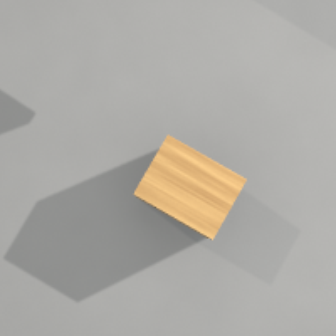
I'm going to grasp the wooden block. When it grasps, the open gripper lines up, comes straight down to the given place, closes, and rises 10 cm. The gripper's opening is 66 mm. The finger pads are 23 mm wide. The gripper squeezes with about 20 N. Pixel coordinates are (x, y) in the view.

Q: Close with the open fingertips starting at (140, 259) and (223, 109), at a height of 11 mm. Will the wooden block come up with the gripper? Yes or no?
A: Yes
